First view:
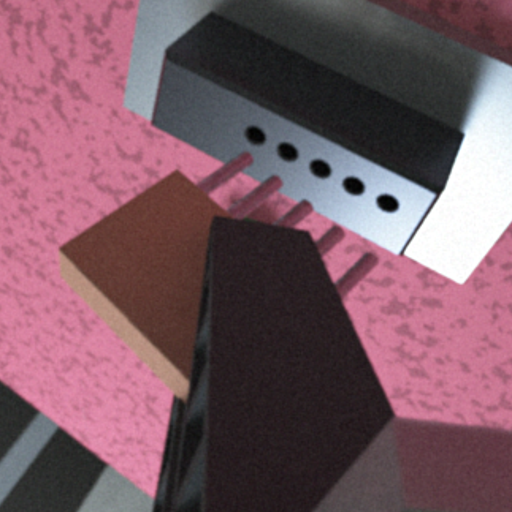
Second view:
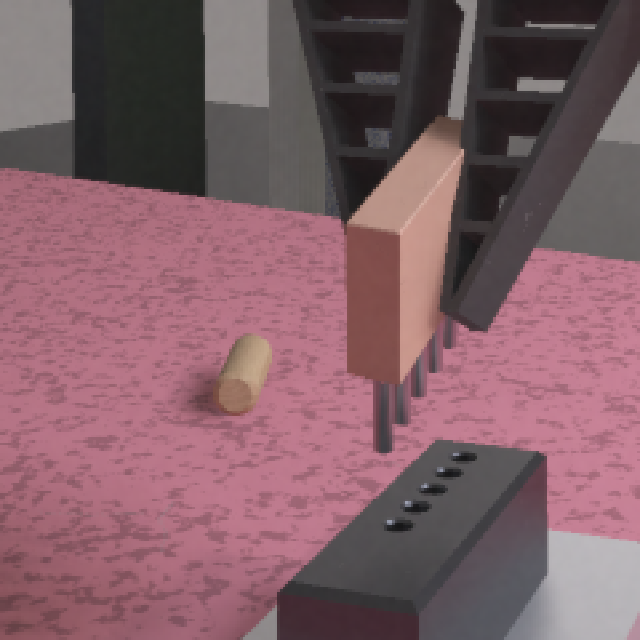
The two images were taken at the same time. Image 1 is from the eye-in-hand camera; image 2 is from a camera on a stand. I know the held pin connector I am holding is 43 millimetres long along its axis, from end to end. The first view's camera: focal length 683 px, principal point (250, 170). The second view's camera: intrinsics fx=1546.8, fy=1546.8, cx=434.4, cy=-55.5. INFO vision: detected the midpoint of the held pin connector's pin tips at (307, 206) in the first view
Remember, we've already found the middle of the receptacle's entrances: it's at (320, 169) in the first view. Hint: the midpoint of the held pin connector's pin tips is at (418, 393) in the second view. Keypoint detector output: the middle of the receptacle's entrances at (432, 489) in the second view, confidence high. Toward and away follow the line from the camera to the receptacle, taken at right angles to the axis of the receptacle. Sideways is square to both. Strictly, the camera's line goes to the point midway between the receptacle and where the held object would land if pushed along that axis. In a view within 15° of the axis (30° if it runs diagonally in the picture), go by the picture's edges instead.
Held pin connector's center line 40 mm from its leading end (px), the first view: (154, 333)

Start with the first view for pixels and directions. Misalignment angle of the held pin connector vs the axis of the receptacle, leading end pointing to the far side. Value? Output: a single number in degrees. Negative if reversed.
-9

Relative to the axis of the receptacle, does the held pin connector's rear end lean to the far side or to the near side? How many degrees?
Far side, 9°
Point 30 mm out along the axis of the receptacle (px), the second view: (431, 315)
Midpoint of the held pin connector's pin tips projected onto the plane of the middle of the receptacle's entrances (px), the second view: (418, 482)
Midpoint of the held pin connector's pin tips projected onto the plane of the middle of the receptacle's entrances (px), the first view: (333, 162)
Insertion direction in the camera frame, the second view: [0.01, 1.00, 0.03]
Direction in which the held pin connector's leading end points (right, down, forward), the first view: [0.67, -0.49, 0.57]
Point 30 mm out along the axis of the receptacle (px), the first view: (264, 258)
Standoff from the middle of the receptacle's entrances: 16 mm
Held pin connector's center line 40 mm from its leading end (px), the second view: (419, 186)

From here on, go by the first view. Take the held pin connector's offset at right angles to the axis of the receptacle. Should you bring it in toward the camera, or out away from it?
Out away from it

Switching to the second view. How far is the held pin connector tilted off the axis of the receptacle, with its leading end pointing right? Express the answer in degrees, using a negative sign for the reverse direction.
-1
